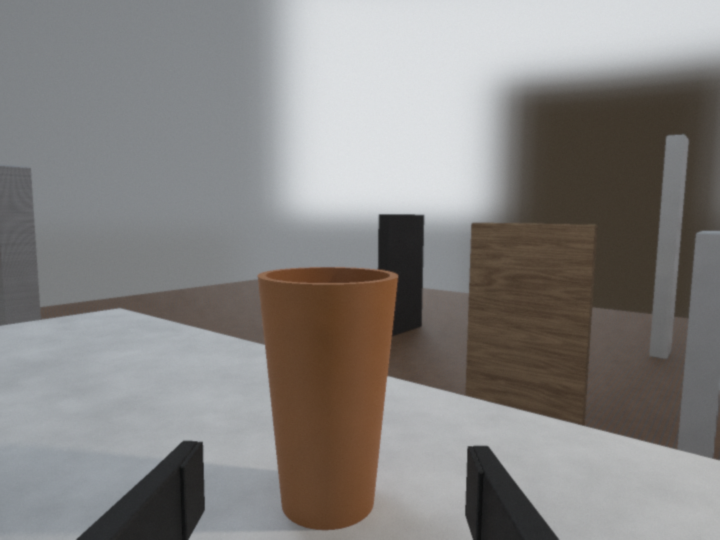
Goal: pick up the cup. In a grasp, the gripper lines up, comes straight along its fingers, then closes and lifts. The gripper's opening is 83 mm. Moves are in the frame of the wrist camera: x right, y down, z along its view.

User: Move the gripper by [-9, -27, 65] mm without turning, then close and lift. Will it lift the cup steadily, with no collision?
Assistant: Yes.

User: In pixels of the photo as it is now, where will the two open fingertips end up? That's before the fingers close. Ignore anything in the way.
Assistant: [229, 356] and [413, 358]
